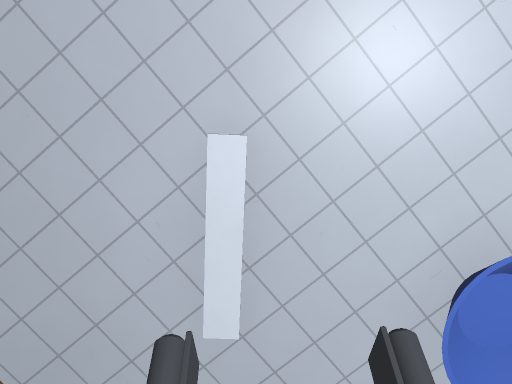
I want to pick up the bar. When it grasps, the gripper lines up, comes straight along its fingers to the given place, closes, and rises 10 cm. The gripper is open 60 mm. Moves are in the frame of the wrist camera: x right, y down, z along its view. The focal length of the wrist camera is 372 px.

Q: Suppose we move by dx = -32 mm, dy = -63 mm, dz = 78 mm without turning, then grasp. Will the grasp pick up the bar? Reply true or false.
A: false

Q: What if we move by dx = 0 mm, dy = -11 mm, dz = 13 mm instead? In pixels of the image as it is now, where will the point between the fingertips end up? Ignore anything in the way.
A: (282, 301)

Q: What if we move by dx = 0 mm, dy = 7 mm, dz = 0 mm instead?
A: (284, 366)

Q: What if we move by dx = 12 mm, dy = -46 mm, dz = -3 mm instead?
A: (322, 210)

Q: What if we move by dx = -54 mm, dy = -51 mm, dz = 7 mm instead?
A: (131, 195)
